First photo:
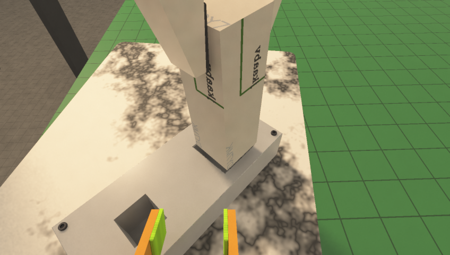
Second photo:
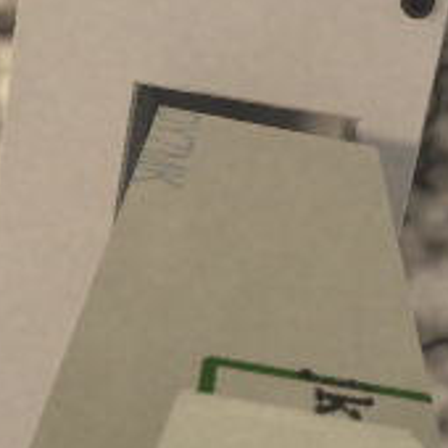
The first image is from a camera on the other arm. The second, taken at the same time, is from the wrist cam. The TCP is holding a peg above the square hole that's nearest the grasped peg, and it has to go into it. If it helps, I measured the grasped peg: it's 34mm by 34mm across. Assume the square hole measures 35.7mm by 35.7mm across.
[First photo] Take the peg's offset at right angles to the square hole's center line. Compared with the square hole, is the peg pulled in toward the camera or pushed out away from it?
Pulled in
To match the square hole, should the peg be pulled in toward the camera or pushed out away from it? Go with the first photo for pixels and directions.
Pushed out
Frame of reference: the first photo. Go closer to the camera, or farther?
Farther.
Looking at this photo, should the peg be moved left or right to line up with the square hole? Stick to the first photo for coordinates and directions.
It should be moved left.
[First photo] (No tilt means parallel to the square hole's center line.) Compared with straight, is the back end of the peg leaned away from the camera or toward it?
Toward the camera
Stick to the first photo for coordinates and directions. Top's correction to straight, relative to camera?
2° away from the camera.
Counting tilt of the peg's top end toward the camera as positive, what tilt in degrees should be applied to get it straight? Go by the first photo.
-2°
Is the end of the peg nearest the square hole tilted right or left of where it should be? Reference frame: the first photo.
right
